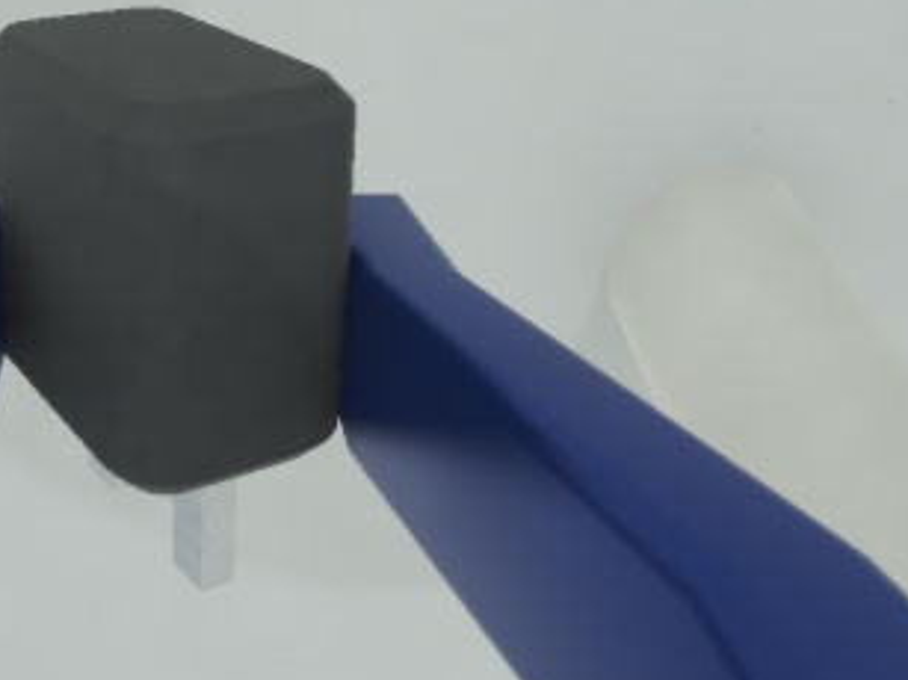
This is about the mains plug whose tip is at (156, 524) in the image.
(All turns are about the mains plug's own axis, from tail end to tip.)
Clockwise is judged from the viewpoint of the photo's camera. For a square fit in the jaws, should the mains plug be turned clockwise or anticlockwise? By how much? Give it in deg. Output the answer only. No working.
clockwise, 28 degrees
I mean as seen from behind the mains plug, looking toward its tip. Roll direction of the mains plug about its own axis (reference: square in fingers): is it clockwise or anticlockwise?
anticlockwise
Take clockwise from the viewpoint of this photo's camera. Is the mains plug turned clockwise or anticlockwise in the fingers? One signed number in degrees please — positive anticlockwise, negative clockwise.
28
